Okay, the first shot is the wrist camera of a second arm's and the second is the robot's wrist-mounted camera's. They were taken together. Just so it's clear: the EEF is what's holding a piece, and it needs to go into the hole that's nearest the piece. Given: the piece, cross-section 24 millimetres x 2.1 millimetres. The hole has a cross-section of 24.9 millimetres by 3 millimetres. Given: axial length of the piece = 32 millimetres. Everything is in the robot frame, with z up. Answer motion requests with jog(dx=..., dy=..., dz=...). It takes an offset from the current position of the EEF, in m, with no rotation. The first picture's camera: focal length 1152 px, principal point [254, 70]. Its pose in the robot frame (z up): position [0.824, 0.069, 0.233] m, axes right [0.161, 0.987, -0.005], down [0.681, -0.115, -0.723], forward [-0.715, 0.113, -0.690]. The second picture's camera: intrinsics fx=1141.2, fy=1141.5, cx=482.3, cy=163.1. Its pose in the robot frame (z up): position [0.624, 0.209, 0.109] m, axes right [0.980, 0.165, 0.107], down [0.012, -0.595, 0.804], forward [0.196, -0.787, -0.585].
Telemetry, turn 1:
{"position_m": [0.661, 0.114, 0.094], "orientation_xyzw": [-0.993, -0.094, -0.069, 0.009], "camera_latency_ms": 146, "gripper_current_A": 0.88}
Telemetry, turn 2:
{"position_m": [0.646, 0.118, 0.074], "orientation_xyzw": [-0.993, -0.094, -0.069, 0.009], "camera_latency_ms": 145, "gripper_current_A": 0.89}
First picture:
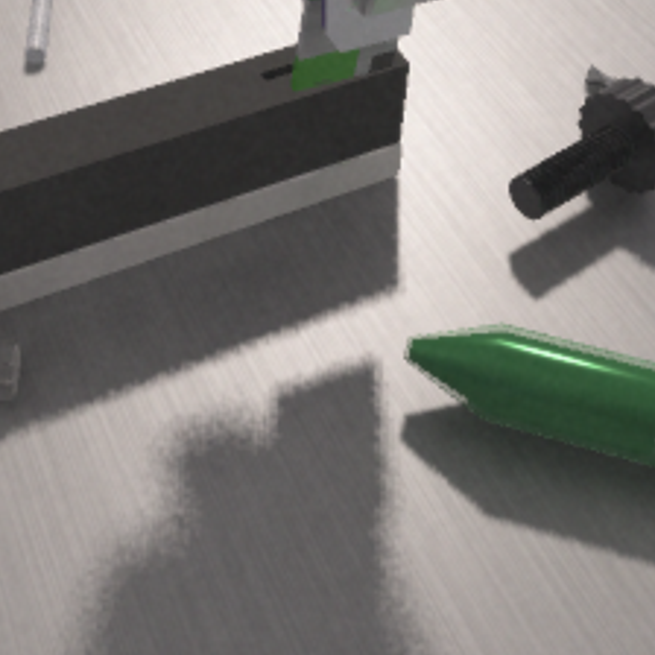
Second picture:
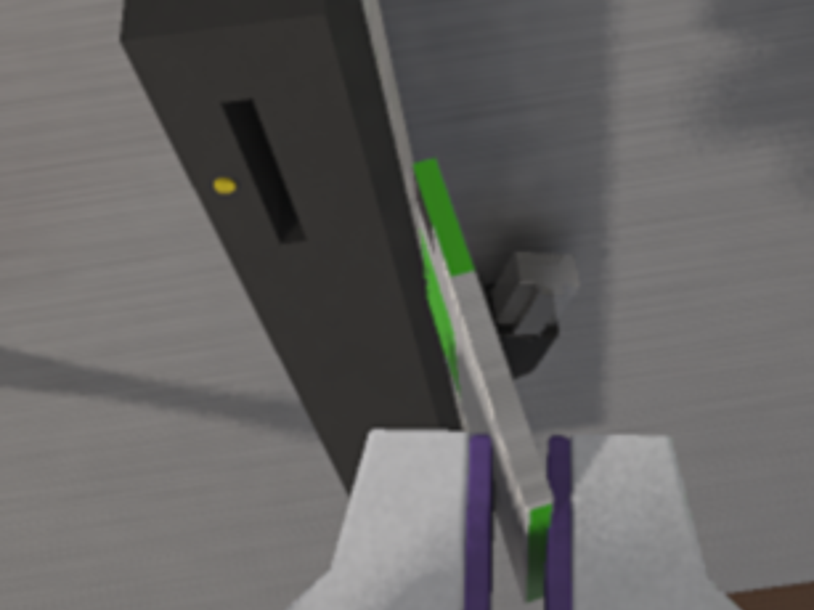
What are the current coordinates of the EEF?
[0.646, 0.118, 0.074]
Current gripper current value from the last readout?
0.89 A
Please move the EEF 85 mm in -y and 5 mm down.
jog(dx=0.000, dy=-0.085, dz=-0.005)
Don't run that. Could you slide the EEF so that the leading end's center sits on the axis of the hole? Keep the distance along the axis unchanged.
jog(dx=-0.015, dy=-0.004, dz=0.000)
